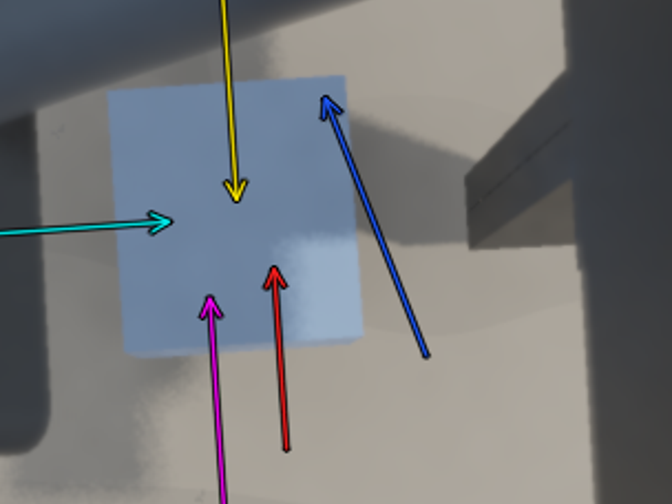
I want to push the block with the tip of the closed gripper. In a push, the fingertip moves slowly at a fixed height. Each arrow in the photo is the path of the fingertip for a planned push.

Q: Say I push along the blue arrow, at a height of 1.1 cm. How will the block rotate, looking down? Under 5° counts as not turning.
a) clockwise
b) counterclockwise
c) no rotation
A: b
